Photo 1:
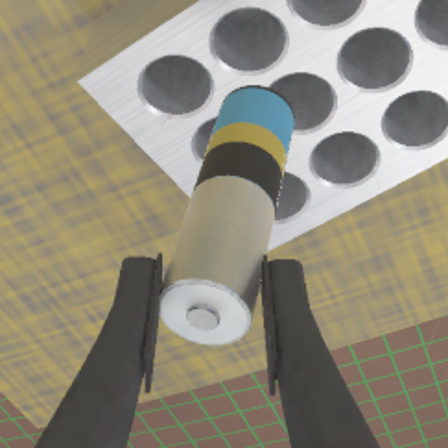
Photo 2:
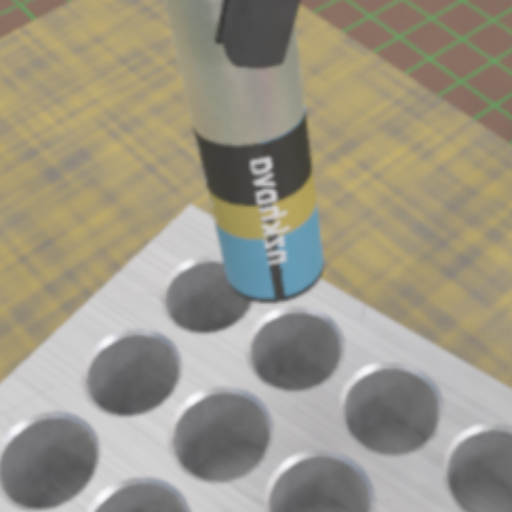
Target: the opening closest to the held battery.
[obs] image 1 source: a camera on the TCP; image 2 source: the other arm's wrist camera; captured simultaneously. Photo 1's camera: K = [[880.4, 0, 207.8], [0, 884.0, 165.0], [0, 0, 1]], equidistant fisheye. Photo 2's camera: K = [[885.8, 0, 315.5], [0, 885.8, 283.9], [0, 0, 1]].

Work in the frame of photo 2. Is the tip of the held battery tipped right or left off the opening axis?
Right

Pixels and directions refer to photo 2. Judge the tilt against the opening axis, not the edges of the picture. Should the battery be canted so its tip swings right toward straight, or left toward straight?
Left

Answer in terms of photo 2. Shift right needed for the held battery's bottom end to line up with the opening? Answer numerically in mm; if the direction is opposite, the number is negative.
+2.1

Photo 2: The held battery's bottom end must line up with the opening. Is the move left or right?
Right

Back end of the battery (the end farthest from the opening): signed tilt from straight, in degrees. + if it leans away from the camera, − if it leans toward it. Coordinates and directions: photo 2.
10°

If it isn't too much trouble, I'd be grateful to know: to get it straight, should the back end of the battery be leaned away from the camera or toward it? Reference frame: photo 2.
Toward

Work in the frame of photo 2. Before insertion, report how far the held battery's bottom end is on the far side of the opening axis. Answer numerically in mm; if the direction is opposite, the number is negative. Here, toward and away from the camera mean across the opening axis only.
-1.8

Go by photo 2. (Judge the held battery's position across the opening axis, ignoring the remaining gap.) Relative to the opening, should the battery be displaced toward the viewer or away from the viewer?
Away from the viewer
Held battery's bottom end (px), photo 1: [257, 116]
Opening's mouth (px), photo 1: [249, 42]
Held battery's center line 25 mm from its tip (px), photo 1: [240, 180]
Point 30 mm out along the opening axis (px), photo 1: [251, 105]
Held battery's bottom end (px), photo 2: [275, 270]
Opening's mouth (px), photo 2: [295, 347]
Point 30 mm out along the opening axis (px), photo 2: [285, 264]
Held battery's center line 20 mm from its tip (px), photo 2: [260, 185]
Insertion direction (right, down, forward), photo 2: [0.04, 0.58, 0.81]
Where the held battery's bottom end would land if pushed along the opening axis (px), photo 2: [286, 356]
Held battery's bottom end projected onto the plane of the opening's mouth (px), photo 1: [254, 49]
